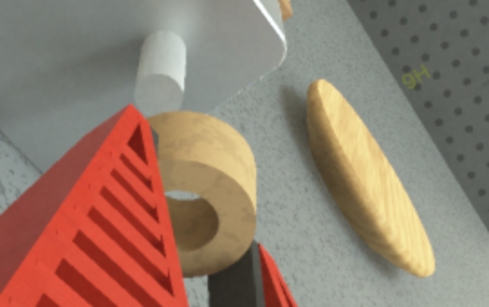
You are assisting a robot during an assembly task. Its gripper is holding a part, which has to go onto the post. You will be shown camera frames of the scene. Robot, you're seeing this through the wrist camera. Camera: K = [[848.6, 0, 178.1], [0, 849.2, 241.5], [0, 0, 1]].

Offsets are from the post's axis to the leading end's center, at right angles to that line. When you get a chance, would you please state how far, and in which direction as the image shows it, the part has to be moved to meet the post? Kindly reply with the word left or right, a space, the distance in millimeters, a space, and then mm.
left 4.9 mm
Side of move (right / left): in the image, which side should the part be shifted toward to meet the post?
Left
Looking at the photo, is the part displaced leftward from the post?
No
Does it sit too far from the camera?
No.
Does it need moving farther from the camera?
Yes.
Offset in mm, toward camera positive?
2.7 mm
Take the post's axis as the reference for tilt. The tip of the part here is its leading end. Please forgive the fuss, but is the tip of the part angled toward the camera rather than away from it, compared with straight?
Yes
